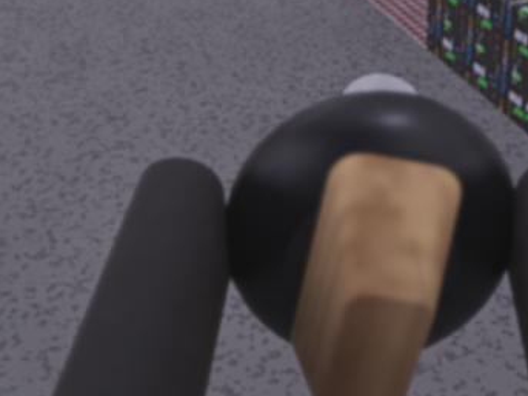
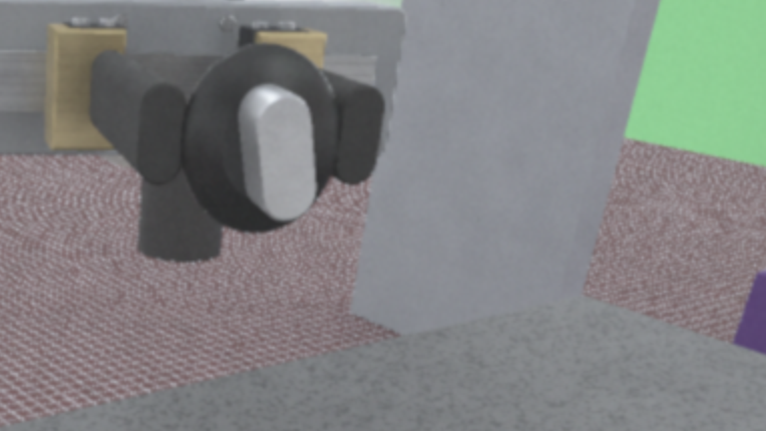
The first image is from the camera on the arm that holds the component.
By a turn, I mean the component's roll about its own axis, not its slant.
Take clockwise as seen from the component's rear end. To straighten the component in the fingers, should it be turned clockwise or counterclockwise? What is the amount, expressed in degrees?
counterclockwise, 12°

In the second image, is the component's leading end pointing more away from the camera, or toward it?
toward
